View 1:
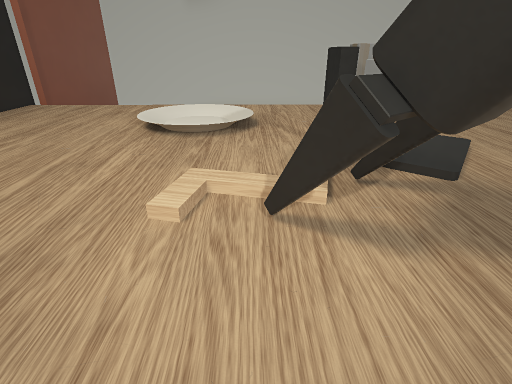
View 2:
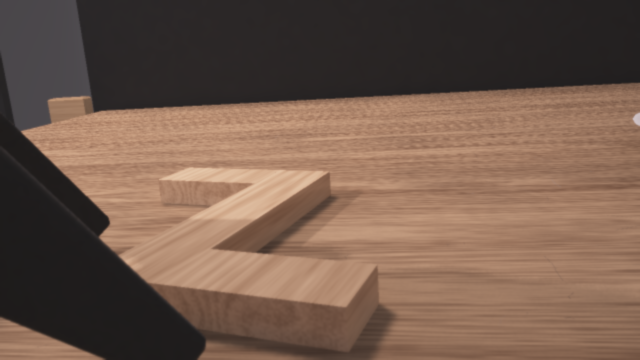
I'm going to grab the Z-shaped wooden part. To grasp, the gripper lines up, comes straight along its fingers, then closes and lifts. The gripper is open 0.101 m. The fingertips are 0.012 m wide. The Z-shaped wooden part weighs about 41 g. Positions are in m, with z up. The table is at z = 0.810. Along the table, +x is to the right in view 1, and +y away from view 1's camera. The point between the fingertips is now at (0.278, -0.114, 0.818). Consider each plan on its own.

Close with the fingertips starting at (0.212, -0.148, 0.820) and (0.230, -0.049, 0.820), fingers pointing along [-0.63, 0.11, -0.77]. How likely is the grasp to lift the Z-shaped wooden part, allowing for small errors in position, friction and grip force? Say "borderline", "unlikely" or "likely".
likely

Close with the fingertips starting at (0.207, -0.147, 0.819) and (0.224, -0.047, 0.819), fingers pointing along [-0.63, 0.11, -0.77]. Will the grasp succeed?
Yes.

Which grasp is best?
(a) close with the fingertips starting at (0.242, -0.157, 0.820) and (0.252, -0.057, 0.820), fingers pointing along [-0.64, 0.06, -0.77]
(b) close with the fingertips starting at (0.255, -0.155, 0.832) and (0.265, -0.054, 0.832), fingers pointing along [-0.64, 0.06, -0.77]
(a)

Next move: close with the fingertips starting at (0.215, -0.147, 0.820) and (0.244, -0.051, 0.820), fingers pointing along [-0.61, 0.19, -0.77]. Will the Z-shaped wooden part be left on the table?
No

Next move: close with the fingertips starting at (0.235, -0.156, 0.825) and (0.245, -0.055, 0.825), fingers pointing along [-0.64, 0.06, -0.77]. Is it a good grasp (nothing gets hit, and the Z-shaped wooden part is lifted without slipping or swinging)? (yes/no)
no

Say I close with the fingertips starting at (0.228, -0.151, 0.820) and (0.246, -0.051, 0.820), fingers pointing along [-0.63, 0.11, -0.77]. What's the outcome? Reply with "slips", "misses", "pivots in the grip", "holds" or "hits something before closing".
holds

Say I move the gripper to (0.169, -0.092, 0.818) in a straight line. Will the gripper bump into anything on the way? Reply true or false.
true
